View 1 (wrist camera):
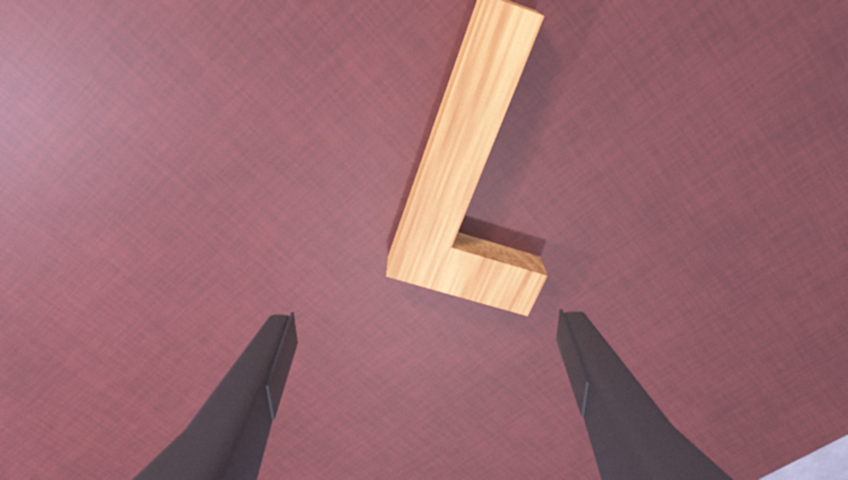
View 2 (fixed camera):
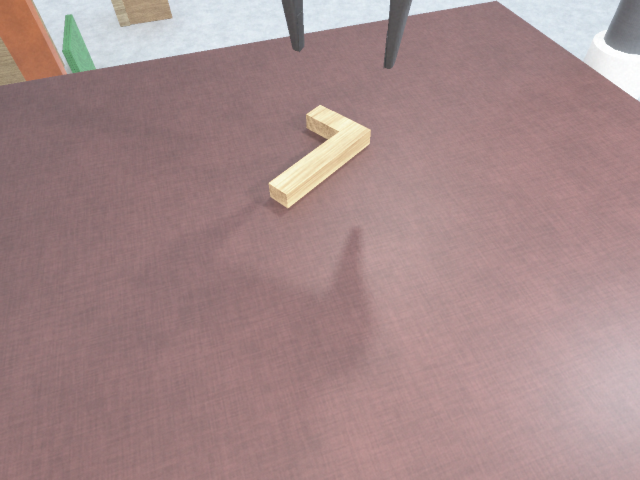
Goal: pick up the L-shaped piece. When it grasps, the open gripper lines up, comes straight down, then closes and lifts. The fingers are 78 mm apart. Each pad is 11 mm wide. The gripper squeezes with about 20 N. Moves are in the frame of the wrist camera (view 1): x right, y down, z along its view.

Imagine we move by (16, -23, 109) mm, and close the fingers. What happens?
It's held firmly, and lifts cleanly.

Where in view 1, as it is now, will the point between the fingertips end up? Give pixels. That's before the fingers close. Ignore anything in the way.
(457, 244)
